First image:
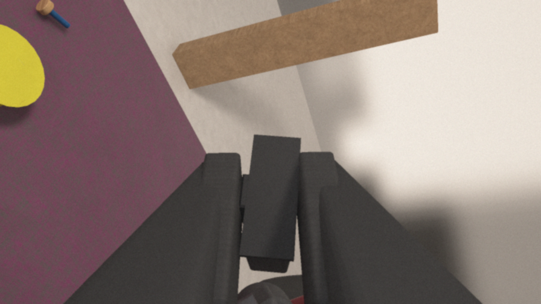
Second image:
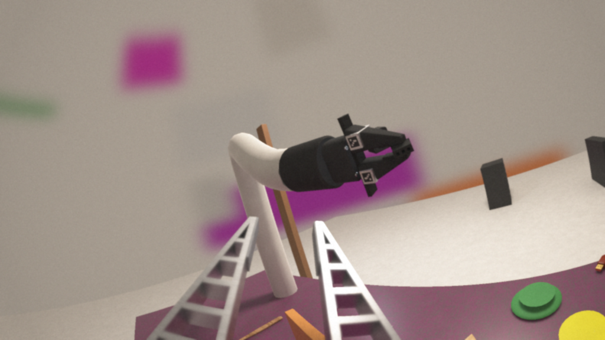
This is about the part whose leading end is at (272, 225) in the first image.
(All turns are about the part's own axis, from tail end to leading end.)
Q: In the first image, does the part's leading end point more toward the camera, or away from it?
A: Away

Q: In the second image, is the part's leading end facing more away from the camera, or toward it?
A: Toward

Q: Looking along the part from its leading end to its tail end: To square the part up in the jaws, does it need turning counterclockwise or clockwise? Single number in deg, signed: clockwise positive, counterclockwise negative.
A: 5.5
